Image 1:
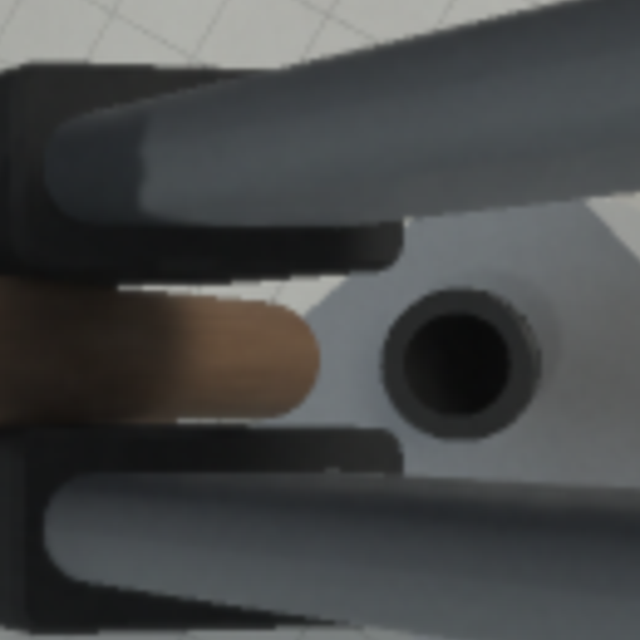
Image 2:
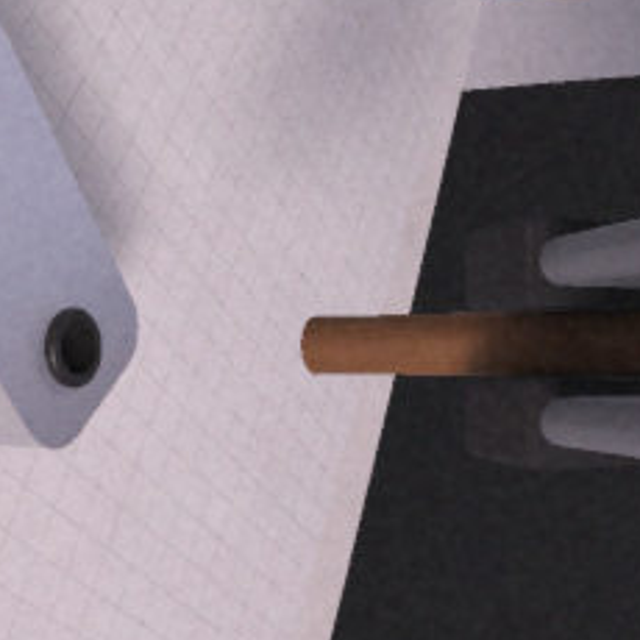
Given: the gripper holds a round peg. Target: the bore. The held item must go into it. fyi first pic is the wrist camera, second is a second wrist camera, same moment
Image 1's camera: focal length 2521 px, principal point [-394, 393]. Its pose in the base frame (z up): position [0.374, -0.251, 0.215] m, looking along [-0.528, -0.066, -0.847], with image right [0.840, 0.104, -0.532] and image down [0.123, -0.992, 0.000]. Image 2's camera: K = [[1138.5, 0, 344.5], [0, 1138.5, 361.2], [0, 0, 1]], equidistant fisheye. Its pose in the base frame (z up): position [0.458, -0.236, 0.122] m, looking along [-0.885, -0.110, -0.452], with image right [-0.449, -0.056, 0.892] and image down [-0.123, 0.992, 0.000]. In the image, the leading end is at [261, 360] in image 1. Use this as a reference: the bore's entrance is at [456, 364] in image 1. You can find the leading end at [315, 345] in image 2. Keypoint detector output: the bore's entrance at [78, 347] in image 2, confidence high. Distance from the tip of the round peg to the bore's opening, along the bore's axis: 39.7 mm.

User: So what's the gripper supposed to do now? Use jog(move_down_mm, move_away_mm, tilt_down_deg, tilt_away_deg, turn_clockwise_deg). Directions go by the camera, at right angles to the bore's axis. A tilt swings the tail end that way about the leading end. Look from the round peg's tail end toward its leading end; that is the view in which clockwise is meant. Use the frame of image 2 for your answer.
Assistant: jog(0.0, -3.4, 0, 0, 0)
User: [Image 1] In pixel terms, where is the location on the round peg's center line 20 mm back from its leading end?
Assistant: [158, 356]
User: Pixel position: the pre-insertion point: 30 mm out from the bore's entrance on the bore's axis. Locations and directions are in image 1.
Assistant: [351, 360]
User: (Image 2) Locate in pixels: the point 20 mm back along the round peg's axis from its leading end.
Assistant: [449, 344]
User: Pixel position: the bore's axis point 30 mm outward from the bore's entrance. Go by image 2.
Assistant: [242, 346]
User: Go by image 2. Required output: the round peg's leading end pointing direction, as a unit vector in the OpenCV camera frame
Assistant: [-0.89, 0.00, 0.45]
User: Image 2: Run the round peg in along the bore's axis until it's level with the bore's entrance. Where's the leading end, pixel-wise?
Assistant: [92, 347]
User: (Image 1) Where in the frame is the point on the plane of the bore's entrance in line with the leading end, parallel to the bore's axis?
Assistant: [413, 366]
